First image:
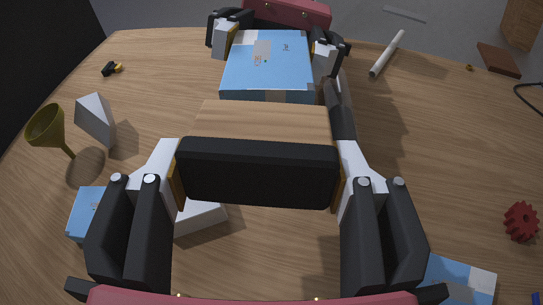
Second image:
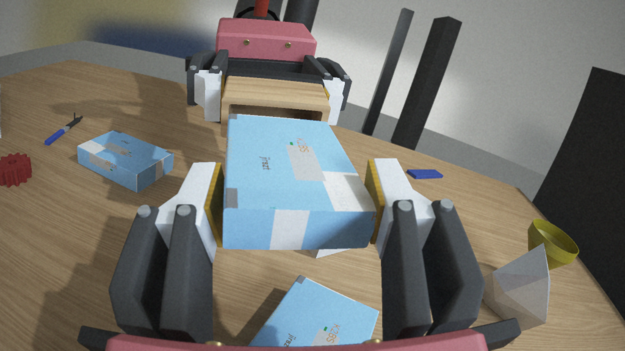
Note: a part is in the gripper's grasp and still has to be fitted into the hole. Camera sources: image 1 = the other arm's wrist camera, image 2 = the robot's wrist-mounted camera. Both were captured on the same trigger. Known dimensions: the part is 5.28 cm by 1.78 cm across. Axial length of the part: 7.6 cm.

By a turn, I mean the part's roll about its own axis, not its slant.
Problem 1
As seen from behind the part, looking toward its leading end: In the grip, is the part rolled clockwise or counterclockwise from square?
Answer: clockwise
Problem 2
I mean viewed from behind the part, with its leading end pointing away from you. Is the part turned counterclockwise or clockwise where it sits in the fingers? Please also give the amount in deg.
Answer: clockwise, 11°
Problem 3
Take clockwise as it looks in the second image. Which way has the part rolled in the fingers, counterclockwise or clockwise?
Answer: clockwise
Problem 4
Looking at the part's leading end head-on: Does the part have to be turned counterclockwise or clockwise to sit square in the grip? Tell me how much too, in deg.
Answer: clockwise, 11°
